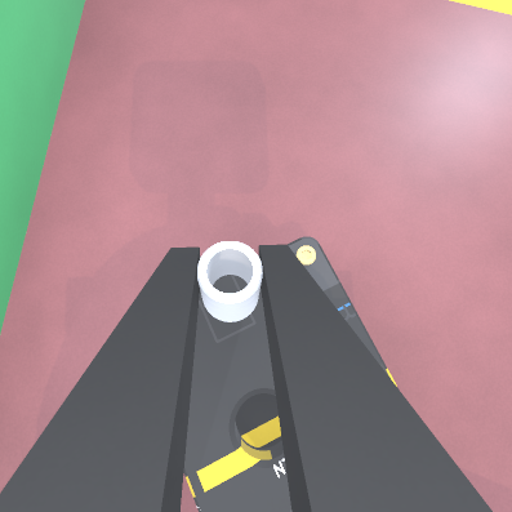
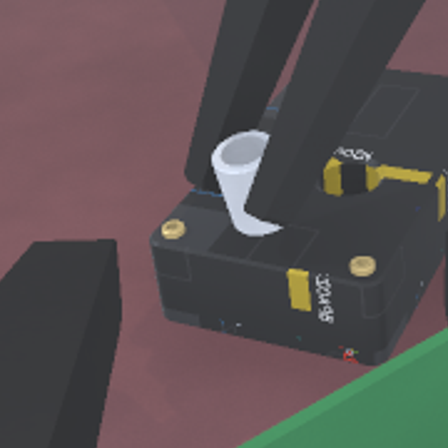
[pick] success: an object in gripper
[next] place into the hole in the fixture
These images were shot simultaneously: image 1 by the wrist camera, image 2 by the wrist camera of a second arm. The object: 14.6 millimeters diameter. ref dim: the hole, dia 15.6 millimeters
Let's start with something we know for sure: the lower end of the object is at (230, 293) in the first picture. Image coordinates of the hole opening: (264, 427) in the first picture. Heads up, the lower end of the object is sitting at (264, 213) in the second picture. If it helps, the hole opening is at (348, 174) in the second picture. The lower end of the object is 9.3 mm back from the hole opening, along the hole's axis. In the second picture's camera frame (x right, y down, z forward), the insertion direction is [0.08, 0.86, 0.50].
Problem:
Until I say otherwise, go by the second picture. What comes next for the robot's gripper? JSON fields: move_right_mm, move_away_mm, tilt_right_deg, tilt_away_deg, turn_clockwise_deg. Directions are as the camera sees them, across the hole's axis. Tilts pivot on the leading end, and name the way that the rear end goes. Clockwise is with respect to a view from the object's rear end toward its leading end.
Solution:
{"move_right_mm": 20.7, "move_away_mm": 27.0, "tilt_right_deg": 9, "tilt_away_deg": 5, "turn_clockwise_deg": 0}
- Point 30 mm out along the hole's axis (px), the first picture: (273, 459)
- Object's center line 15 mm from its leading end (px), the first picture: (230, 275)
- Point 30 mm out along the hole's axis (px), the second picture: (339, 68)
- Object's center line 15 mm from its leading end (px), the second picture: (247, 161)
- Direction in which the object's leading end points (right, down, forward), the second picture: [0.22, 0.79, 0.58]
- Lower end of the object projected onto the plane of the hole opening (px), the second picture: (268, 246)
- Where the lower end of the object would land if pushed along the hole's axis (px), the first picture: (231, 297)
